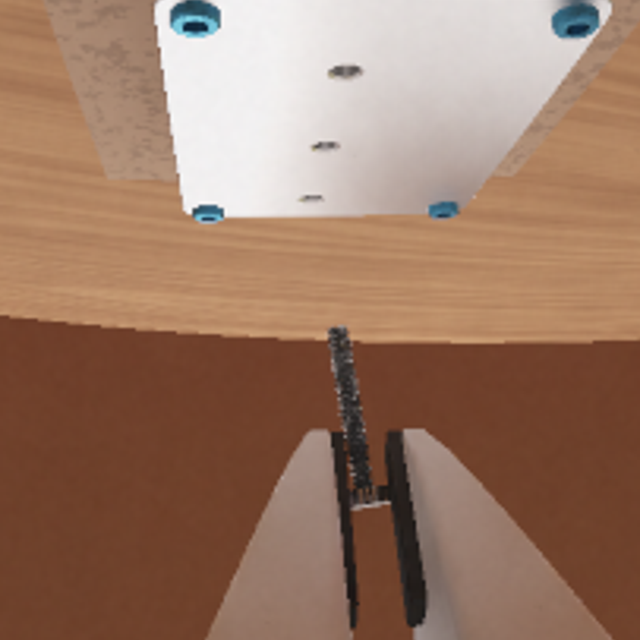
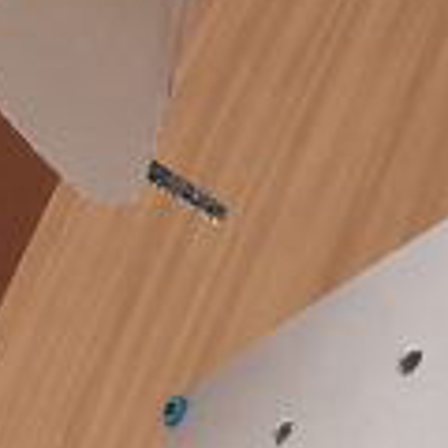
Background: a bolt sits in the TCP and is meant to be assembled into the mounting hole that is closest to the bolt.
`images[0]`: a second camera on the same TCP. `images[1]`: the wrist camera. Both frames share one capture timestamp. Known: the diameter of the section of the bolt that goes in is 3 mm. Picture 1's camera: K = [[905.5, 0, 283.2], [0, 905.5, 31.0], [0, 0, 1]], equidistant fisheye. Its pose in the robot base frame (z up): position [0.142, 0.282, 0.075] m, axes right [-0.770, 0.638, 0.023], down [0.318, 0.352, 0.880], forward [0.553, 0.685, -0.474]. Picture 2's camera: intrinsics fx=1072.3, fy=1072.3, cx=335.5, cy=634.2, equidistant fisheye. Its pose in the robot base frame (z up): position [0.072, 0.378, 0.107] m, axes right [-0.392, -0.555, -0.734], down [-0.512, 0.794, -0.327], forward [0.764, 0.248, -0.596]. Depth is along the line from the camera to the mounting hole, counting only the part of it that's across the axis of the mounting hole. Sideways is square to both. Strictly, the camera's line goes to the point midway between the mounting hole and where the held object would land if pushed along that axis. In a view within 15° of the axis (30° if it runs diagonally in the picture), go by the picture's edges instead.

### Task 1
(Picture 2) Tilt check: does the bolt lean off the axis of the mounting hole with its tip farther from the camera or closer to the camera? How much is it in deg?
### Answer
Farther, 8°

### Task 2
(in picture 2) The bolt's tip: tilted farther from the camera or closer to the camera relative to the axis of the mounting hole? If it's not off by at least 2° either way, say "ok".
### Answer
Farther

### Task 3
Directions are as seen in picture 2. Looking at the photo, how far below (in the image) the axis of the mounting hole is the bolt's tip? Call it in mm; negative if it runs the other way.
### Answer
-2.6

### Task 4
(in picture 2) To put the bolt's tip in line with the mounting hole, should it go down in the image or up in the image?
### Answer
Down
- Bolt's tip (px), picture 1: [337, 328]
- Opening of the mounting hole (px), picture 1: [345, 72]
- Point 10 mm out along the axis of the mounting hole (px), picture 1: [349, 137]
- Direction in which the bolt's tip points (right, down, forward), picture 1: [-0.14, -0.82, 0.55]
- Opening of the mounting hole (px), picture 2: [409, 360]
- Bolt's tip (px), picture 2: [221, 215]
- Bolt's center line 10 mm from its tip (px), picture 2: [165, 179]
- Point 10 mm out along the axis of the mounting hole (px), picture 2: [361, 328]
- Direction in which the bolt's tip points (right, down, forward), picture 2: [0.67, 0.25, 0.70]
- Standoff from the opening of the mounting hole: 36.9 mm
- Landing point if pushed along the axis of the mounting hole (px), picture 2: [414, 343]
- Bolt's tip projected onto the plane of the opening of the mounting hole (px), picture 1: [325, 70]

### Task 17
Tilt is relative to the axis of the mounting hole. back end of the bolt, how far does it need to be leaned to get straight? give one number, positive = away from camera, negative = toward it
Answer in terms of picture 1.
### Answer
+5°

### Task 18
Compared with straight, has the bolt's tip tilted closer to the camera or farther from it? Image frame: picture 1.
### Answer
Farther from the camera.

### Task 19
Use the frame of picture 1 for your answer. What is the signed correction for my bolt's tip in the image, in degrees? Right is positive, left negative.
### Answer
7°

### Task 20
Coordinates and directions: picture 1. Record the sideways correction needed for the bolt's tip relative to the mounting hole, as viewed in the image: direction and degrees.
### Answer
Right, 7°
